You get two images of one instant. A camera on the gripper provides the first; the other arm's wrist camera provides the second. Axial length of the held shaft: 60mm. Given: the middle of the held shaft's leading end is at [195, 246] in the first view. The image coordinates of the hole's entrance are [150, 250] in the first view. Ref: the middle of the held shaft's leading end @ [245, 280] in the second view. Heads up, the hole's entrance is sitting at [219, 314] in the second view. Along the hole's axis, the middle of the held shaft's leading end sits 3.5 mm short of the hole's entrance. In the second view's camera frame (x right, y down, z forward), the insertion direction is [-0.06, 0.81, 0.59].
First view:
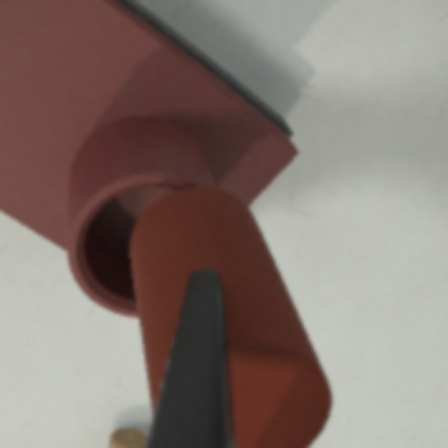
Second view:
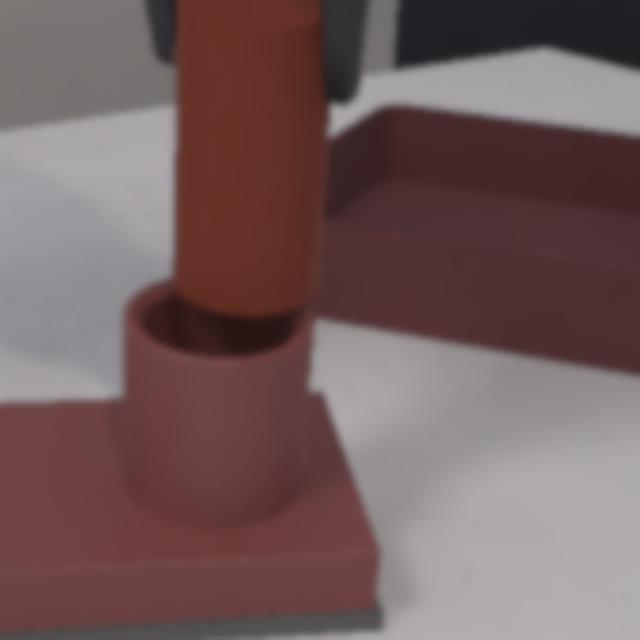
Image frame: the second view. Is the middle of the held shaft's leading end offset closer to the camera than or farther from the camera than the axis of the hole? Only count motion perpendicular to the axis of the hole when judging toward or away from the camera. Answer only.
farther
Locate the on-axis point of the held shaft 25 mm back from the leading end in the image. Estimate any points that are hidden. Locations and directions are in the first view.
[212, 304]
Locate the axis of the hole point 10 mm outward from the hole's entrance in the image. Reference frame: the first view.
[154, 271]
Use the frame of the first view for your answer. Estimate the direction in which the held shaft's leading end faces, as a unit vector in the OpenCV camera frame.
[-0.18, -0.60, 0.78]
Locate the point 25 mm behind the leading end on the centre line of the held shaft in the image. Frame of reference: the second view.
[250, 171]
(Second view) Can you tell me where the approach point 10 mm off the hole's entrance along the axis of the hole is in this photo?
[221, 272]
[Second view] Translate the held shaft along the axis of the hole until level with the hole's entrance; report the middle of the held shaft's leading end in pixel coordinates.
[244, 295]
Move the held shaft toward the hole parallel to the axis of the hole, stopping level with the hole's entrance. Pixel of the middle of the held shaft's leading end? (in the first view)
[193, 239]
